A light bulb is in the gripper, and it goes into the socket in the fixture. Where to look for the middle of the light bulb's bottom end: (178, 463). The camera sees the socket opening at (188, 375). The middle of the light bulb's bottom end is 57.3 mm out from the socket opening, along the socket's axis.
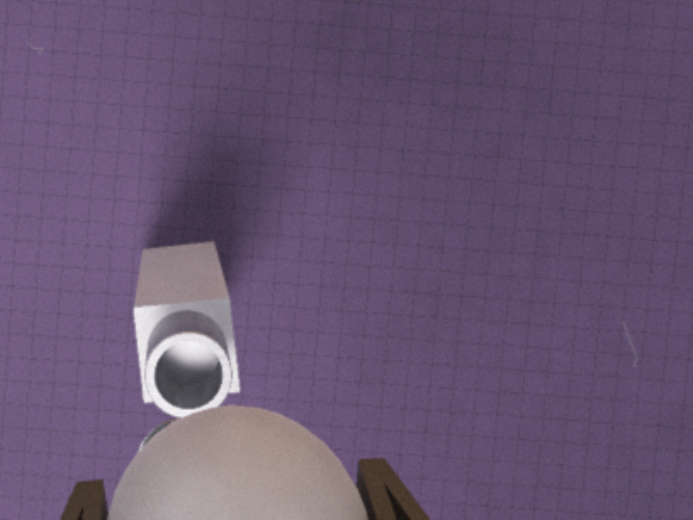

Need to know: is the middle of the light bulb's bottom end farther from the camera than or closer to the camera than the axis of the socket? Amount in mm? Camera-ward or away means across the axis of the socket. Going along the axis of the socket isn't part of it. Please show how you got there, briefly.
Leading end at (178, 463), socket at (188, 375)
Gap along the axis ≈ 57.3 mm
Pushed straight in, it lands at (175, 356)
Its miss has a component of 19.5 px closer to the camera
Scale that way ≈ 3.84 px/mm
Offset = 19.5 / 3.84 = 5.1 mm
Final answer: Closer, 5.1 mm
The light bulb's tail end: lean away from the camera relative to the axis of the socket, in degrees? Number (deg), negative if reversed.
-9
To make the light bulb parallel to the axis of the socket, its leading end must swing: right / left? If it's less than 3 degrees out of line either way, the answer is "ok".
Right
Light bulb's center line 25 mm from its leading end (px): (212, 511)
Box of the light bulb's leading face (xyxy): [137, 420, 218, 506]
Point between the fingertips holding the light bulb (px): (232, 506)
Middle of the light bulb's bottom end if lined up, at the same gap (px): (196, 489)
